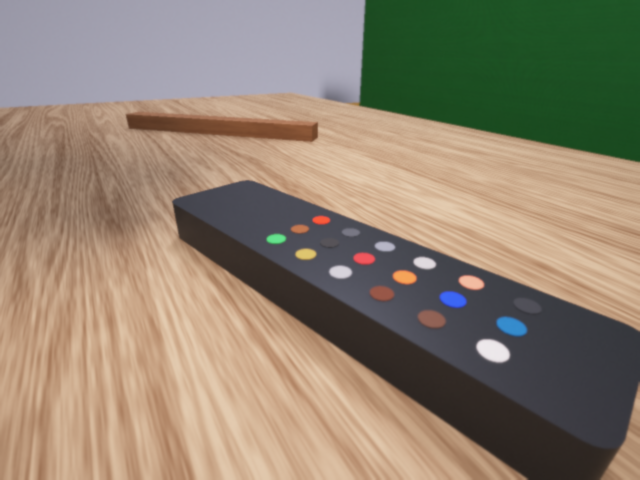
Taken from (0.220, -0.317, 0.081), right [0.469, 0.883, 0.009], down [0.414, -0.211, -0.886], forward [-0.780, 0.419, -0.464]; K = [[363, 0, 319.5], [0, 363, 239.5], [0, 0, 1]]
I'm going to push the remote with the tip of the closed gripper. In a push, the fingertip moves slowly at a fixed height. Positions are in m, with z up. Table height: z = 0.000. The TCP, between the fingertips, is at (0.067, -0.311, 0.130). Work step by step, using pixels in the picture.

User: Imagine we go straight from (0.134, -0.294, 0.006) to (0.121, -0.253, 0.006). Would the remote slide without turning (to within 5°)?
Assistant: Center of mass: (337, 268)
Path: (251, 324) to (344, 270)
The line of the push goes through the center of mass.
That leaves almost no lever to turn it.
Answer: Yes
